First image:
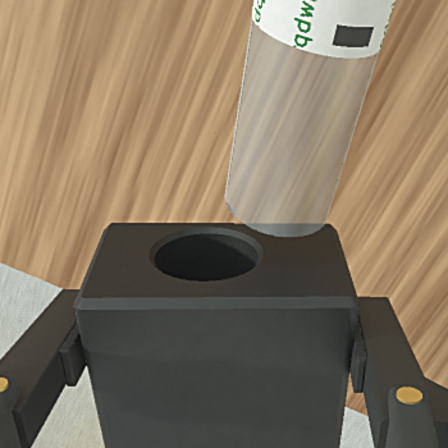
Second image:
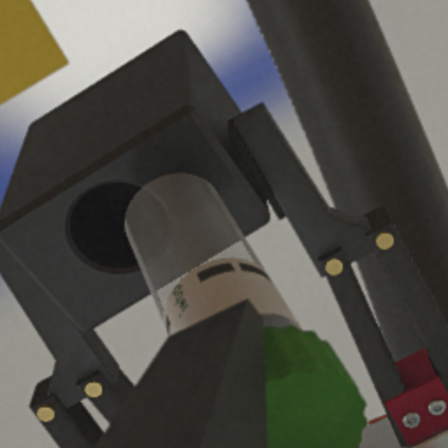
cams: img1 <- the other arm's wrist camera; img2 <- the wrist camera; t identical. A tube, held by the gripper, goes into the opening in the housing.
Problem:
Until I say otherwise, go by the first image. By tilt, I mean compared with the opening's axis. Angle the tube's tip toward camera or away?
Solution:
toward
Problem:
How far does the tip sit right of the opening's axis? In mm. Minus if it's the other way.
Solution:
15
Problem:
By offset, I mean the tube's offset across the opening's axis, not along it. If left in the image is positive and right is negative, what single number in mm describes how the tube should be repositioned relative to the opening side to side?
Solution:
+15 mm
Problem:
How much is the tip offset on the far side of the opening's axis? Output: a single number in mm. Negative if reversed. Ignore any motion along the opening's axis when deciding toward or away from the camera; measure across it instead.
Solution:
0
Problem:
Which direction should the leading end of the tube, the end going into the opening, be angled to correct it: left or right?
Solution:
right
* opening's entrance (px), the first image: [206, 252]
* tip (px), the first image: [276, 207]
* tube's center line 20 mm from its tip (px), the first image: [296, 120]
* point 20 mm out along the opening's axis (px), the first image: [202, 165]
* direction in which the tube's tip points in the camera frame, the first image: [-0.20, 0.66, 0.72]
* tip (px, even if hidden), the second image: [173, 215]
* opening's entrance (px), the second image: [119, 228]
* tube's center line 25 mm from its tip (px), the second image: [203, 274]
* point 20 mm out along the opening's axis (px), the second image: [115, 269]
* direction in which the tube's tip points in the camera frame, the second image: [-0.37, -0.46, 0.81]
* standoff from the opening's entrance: 11 mm
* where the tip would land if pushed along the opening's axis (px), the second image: [172, 195]
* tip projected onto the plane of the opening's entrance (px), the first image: [274, 251]
